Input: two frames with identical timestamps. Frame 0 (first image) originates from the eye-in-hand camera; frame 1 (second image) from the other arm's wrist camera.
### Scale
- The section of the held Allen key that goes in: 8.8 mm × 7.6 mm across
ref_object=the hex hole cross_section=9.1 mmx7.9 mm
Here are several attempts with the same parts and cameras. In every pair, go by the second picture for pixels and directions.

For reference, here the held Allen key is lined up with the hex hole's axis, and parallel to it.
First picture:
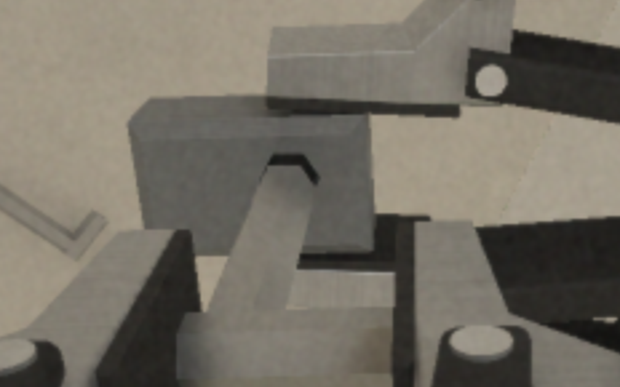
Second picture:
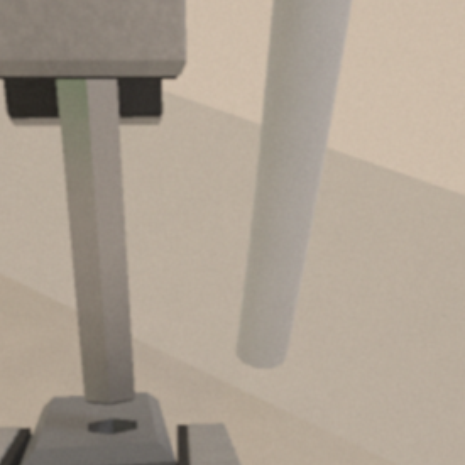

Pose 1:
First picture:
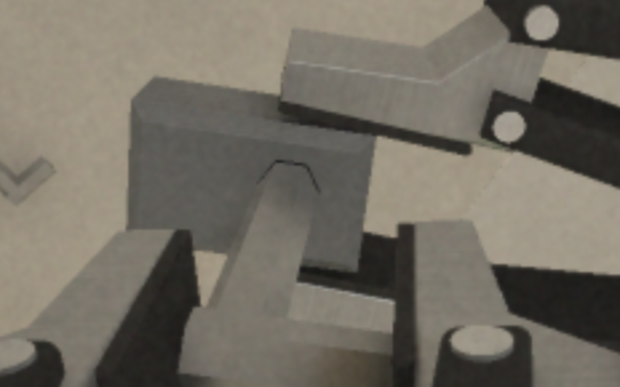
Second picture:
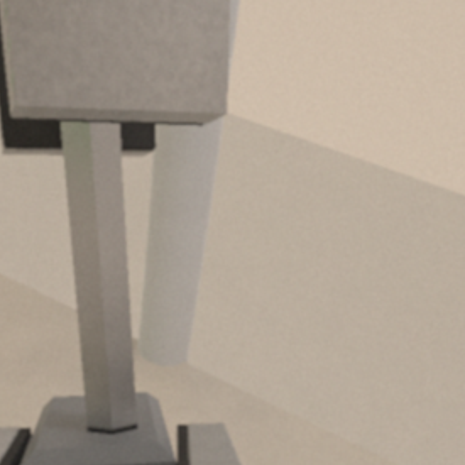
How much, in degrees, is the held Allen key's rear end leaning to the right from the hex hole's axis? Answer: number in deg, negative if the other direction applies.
0.0

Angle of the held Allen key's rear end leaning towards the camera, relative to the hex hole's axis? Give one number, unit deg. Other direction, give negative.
-0.1

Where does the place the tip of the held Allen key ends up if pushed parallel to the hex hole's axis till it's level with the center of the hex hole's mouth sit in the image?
[112, 426]

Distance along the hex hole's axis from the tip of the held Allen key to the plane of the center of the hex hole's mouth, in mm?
0.3 mm

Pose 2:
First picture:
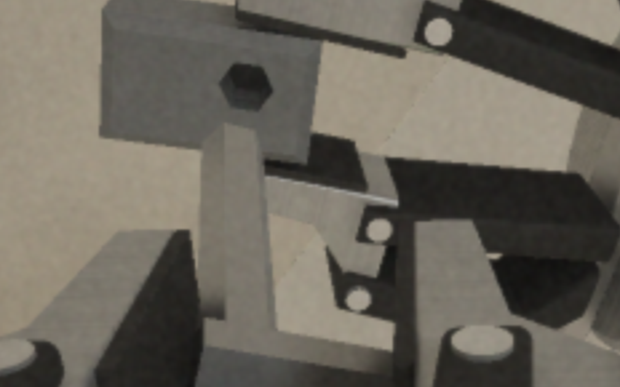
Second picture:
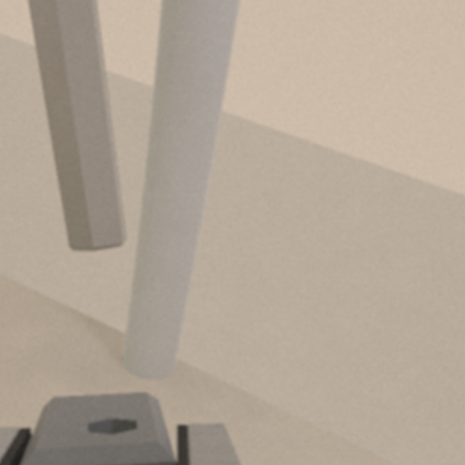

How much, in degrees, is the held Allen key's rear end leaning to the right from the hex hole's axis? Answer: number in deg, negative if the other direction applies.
-4.4

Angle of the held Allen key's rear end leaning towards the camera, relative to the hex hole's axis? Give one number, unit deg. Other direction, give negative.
5.8

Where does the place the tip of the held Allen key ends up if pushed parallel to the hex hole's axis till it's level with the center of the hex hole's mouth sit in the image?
[112, 426]

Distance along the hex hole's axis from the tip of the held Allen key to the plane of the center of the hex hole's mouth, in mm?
26.5 mm

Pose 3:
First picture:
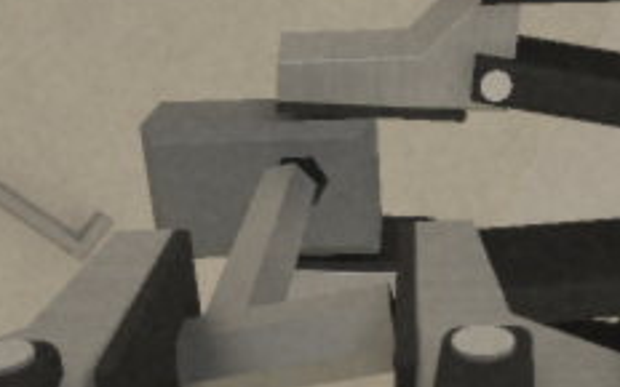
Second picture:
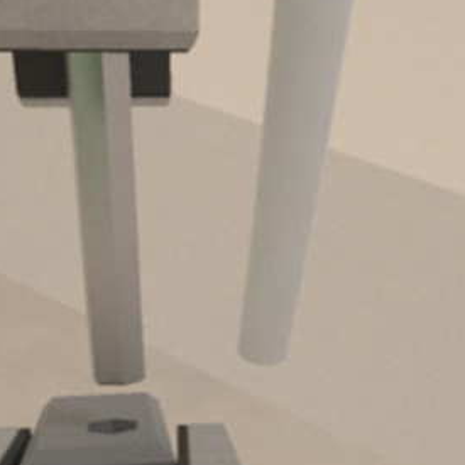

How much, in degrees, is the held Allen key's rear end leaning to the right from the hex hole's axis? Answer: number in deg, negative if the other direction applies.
0.0

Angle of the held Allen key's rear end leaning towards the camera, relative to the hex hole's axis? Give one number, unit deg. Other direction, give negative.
0.0

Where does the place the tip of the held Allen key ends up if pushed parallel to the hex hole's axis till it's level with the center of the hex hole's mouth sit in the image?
[121, 423]

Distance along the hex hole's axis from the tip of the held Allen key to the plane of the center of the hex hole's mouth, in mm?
7.0 mm

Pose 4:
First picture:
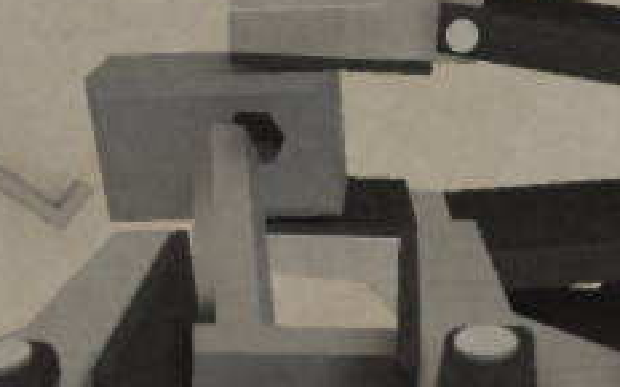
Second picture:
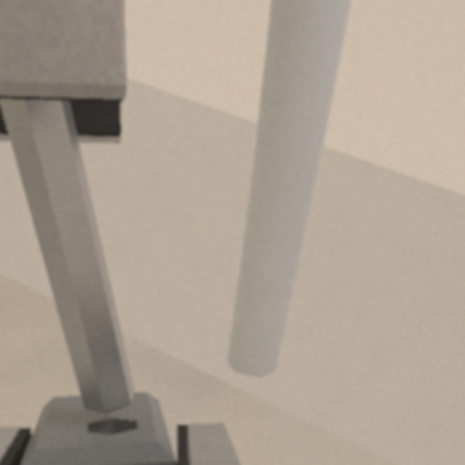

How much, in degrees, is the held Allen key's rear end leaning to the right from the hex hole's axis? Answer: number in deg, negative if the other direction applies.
-9.0

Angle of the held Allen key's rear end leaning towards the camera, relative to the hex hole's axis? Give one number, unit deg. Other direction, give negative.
9.9

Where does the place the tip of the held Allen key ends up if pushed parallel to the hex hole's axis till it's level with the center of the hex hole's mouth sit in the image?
[111, 419]

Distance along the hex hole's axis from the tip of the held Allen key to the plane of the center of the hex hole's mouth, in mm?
2.9 mm

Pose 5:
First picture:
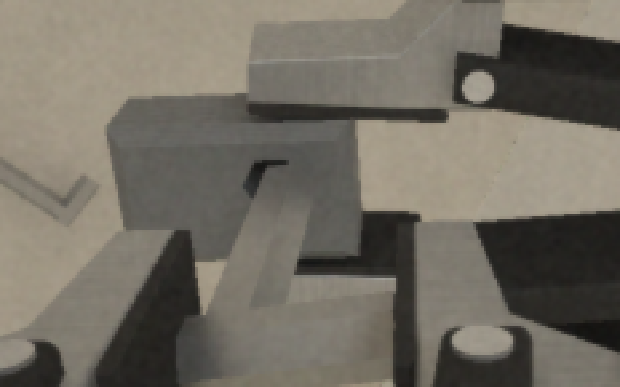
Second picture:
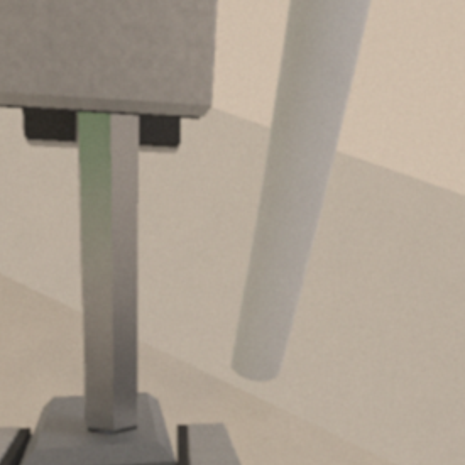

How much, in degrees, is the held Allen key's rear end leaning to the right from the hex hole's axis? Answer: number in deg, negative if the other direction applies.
3.4

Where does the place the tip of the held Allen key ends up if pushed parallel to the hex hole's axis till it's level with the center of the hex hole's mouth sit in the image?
[111, 430]

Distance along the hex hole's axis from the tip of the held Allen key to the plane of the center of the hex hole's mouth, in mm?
0.9 mm
